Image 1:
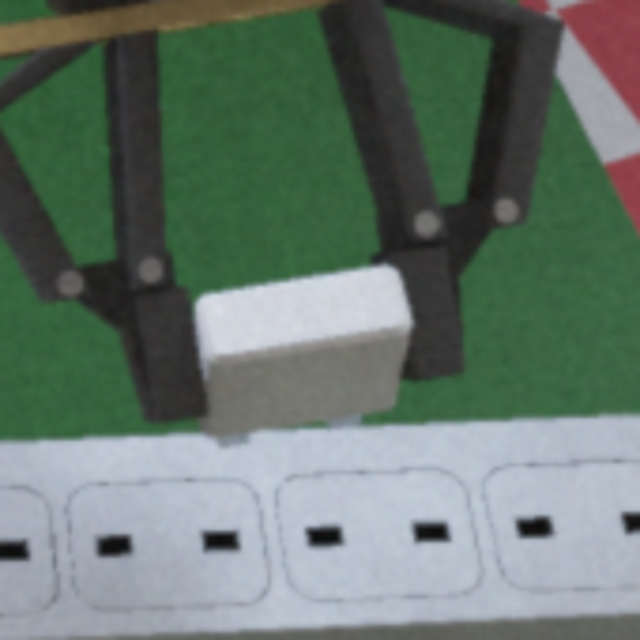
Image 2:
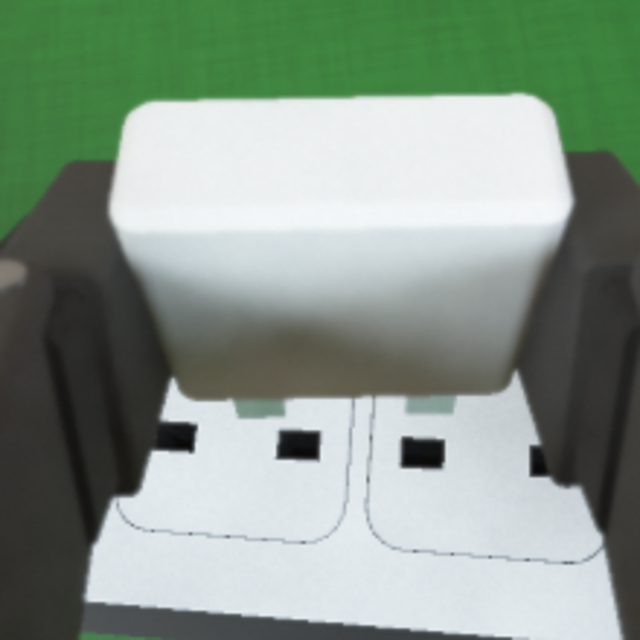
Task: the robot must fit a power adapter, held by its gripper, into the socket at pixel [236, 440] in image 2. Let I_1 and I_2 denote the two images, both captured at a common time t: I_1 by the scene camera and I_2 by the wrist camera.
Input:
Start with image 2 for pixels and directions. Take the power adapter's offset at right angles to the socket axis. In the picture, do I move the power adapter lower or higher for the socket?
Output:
Move it higher in the picture.

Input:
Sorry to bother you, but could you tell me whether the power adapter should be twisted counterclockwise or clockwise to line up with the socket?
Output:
Clockwise

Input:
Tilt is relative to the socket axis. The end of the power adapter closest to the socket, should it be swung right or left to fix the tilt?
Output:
It should be swung right.

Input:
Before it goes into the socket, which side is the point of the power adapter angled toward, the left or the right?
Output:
It's angled toward the left.

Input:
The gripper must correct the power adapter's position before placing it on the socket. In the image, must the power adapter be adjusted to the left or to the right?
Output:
To the left

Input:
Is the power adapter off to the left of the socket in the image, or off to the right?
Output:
It's off to the right.

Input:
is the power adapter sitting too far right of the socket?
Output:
yes

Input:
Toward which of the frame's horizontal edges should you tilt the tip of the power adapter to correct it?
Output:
Toward the top edge

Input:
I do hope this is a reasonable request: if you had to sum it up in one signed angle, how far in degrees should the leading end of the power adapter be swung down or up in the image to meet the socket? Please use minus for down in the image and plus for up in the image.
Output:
+12°
